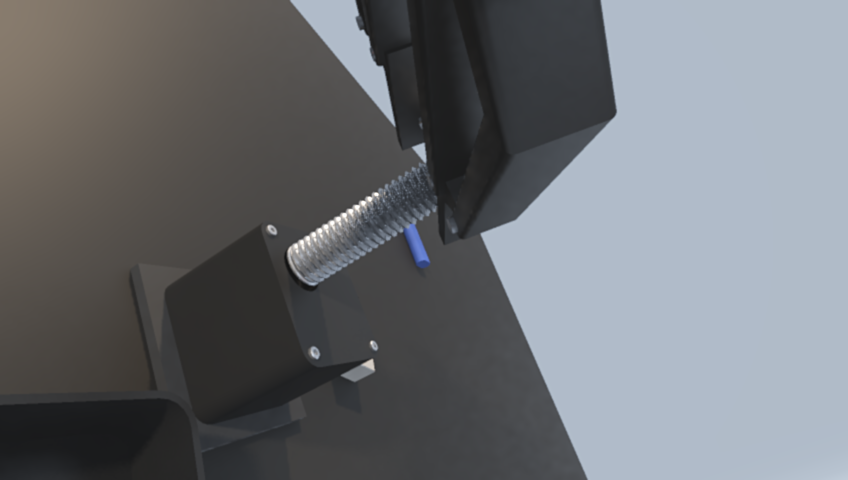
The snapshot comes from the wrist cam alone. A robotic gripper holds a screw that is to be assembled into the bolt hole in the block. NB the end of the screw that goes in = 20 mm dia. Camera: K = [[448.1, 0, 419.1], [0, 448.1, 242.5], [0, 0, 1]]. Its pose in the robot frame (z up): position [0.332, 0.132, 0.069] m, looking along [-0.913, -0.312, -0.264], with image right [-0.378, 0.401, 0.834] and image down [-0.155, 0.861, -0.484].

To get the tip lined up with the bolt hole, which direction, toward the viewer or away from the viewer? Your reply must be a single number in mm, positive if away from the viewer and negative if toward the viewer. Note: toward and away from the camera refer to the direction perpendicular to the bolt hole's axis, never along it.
-0.9
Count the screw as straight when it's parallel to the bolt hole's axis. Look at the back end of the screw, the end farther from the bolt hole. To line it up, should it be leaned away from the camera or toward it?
Toward it
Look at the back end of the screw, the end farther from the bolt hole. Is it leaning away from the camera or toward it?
Away
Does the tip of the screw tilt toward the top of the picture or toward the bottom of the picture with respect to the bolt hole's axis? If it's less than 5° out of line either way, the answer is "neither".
neither
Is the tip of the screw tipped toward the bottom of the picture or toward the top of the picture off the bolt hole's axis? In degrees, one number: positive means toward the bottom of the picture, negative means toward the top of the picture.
1
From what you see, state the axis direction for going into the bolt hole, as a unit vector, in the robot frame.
[0.00, 0.00, -1.00]
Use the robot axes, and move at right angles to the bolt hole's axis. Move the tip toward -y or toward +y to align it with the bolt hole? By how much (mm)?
1.4 mm +y
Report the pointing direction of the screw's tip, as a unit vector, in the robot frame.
[0.02, 0.02, -1.00]
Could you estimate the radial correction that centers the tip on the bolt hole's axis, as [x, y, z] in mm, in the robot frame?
[0.3, 1.4, 0.0]
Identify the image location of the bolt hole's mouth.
[301, 269]
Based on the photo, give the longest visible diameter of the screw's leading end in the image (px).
42
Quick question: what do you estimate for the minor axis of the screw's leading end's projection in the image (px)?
20
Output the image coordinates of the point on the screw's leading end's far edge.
[310, 261]
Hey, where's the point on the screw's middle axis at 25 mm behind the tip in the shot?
[348, 237]
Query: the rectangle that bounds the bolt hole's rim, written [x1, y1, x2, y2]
[284, 247, 318, 291]
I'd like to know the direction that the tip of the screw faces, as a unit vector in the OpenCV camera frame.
[-0.83, 0.50, 0.24]
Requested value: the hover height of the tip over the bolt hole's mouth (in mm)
0.4
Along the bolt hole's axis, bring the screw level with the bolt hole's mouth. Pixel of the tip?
[301, 266]
